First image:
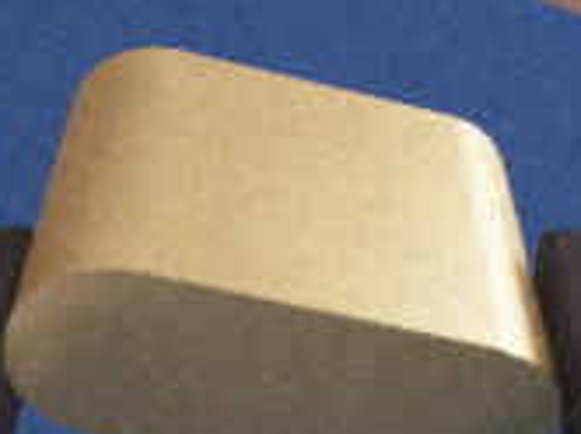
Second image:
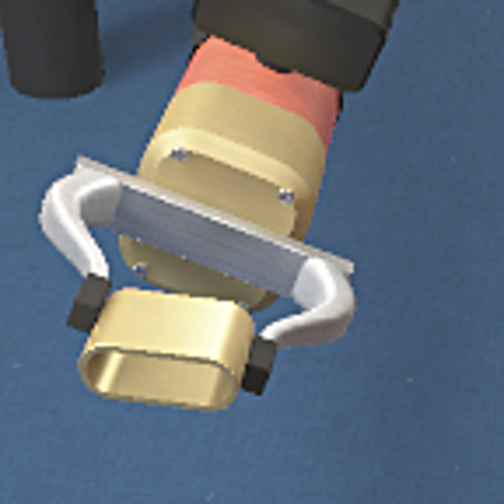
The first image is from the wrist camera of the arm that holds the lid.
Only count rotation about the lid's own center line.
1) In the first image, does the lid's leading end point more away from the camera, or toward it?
away
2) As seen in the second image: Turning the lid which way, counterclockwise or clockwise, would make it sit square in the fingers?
clockwise
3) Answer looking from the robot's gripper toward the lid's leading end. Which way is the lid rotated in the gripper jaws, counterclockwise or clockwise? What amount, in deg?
clockwise, 16 degrees
